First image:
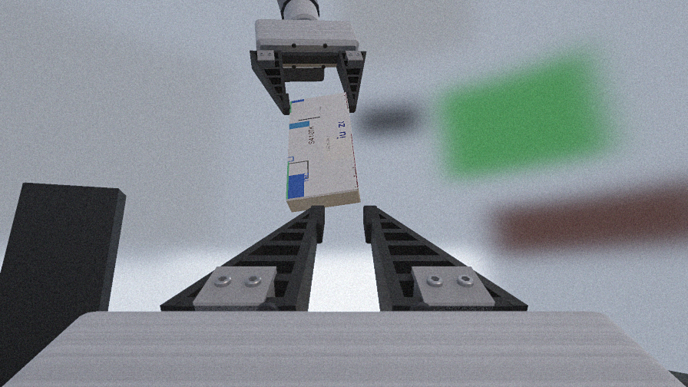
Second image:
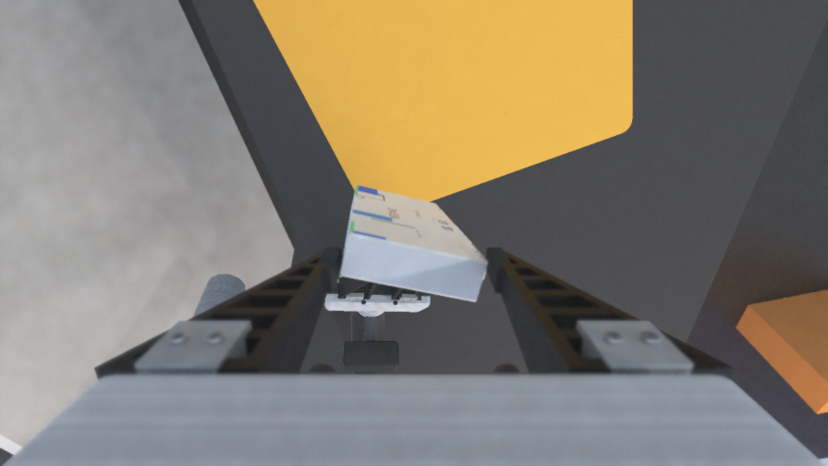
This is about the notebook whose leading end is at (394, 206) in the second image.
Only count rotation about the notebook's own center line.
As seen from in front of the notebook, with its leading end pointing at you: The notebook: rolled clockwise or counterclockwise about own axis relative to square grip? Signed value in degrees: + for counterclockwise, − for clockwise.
15

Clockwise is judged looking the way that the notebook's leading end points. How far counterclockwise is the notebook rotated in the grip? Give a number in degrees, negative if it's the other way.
-15

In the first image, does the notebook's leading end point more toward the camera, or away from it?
Toward

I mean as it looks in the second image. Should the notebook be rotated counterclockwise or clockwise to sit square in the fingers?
Counterclockwise

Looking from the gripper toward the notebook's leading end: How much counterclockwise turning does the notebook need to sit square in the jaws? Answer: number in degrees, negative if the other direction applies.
15
